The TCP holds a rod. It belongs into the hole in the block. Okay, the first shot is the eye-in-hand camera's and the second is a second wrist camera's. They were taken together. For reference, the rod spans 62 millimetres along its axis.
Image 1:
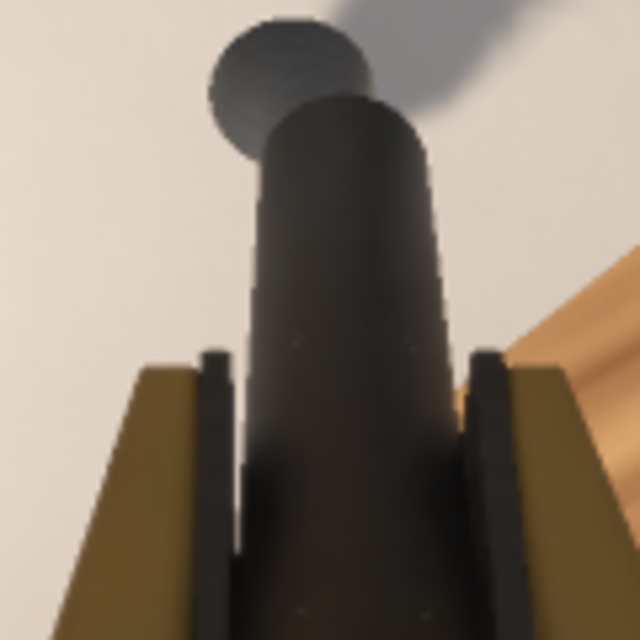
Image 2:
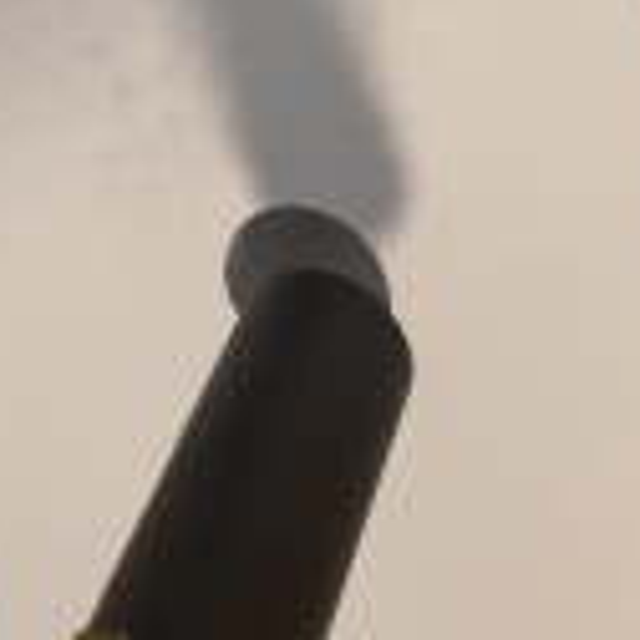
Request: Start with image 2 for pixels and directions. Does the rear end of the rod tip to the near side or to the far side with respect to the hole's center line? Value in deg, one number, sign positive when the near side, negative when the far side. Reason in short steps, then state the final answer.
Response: If it were straight, the rod would be seen about 38° from end-on
It's seen about 39° from end-on
Its rear end leans 39 - 38 = 1° to the far side, so its tip points to the near side
Final answer: -1
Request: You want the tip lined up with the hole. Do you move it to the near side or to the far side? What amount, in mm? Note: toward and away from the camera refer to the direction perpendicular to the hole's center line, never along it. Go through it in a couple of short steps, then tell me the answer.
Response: Image 2: tip at [324, 351], hole at [306, 286]
Image 1: tip at [343, 171], hole at [292, 94]
Let g be the gap along the axis, d the offset away from image 2's camera, and s the offset to the right in image 2
s ≈ 2.5 mm
In image 2 it looks 2.6 mm out along the axis: 0.61 g + 0.8 d - 0.01 s = 2.6
In image 1 it looks 3.2 mm across the axis (right is positive): -0.97 d + 0.24 s = 3.2
Solving: g = 7.8 mm, d = -2.7 mm
Final answer: 2.7 mm to the far side
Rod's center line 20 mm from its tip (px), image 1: [348, 334]
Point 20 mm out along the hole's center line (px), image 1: [293, 234]
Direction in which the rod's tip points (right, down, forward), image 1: [0.03, -0.39, 0.92]
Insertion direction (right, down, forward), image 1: [0.01, -0.39, 0.92]
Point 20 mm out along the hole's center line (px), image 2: [208, 503]
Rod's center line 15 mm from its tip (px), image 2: [249, 534]
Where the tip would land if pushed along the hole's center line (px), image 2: [357, 274]
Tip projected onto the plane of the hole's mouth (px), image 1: [340, 119]
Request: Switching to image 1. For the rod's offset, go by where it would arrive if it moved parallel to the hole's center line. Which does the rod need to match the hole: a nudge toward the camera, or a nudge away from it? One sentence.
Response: It needs a nudge toward the camera.
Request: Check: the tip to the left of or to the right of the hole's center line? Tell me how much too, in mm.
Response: 3.1 mm right
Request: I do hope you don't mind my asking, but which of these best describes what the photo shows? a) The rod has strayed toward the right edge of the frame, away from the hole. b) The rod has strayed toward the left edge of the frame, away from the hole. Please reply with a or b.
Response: a
